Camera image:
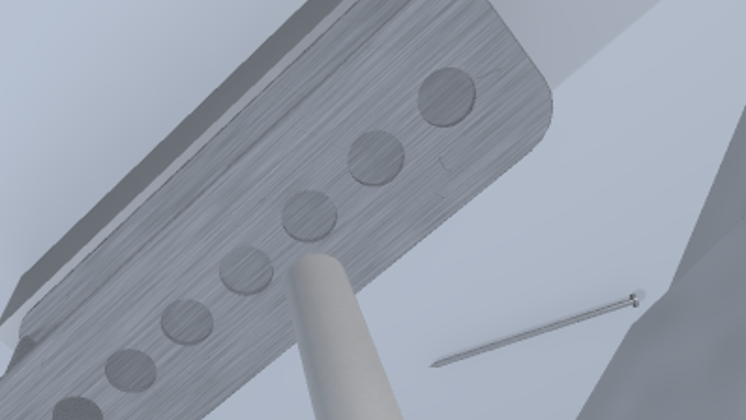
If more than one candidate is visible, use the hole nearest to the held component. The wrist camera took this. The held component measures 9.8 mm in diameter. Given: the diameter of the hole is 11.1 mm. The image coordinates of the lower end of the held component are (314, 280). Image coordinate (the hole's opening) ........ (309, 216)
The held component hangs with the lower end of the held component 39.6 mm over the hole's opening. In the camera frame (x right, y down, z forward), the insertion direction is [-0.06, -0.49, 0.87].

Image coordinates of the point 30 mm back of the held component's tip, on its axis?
(347, 384)
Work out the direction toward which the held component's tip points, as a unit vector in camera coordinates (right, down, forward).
[-0.11, -0.50, 0.86]
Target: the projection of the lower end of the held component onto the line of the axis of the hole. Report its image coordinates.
(330, 306)
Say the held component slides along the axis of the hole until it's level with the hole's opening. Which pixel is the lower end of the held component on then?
(296, 194)
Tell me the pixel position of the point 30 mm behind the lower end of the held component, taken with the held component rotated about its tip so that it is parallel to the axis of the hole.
(336, 382)
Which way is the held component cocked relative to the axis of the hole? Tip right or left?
left
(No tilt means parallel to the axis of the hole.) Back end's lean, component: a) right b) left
a
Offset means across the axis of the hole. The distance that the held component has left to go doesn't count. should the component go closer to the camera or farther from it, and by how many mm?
farther from the camera, 5.1 mm
